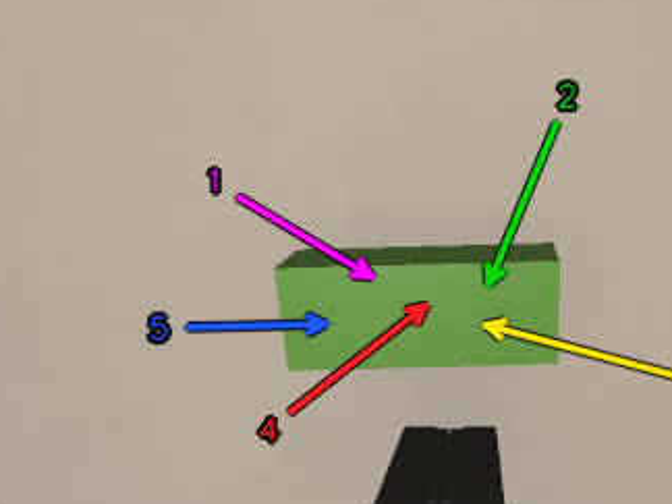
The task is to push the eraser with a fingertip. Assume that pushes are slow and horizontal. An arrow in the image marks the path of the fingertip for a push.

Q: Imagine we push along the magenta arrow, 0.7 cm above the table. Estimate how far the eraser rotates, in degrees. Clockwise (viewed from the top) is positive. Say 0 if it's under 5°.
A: -14
